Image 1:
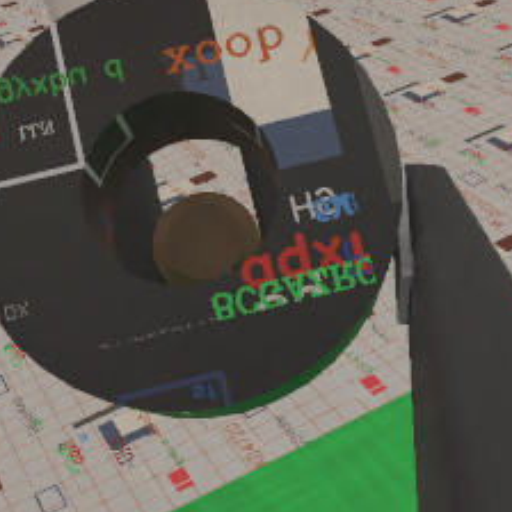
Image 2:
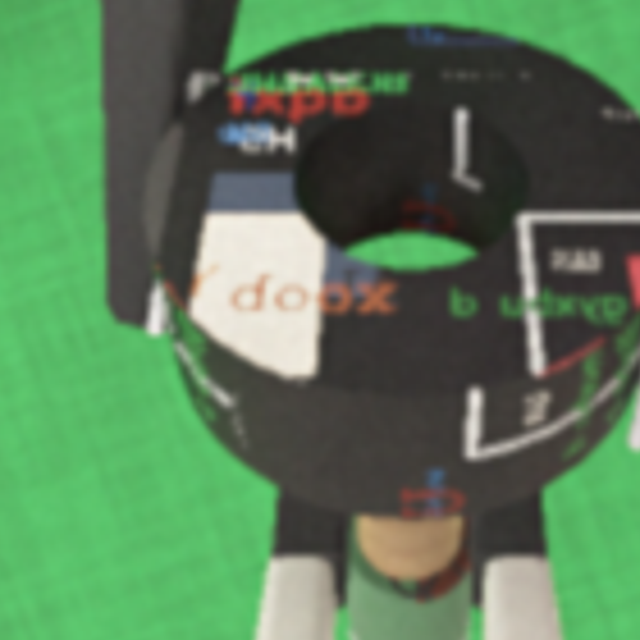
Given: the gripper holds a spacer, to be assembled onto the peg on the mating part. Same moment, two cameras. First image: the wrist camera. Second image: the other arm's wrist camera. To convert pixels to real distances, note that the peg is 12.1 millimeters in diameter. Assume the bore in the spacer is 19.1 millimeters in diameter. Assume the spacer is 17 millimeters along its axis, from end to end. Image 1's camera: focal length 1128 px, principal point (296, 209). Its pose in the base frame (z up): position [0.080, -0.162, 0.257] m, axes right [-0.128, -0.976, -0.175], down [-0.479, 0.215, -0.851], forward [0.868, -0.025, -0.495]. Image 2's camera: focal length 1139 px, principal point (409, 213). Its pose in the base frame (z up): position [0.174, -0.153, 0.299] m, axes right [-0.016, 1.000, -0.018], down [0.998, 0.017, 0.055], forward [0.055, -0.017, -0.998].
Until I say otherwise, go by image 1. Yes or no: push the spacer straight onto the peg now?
Yes. It's lined up and straight, so guide it straight on.

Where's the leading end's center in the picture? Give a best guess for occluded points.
(199, 222)

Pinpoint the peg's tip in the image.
(204, 240)

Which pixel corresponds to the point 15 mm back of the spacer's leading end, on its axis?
(182, 190)

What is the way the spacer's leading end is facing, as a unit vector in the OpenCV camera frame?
[0.02, 0.22, 0.98]

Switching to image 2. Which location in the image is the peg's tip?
(409, 302)

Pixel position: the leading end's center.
(410, 311)

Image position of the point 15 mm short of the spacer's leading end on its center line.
(410, 193)

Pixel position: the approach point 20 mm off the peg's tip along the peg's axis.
(409, 141)

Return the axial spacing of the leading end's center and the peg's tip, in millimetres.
1.0 mm

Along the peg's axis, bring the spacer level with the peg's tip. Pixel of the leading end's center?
(410, 318)

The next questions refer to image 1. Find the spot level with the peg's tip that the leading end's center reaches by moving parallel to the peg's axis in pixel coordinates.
(200, 224)

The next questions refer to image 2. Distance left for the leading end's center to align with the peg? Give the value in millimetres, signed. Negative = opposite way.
0.1
